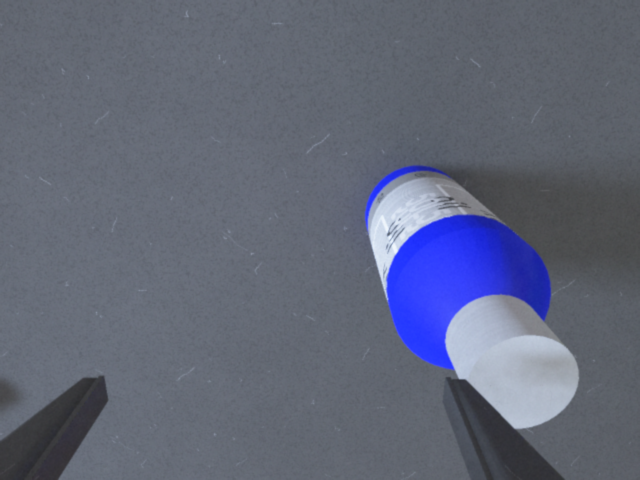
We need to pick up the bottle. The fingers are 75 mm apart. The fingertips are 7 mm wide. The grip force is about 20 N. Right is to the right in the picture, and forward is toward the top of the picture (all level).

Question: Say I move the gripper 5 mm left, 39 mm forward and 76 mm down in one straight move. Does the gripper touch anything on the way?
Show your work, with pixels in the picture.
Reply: Path of the gripper's tip: [275, 388] to [277, 154]
Height above the table: 162 mm to 86 mm
Nothing is in the way.
Answer: No
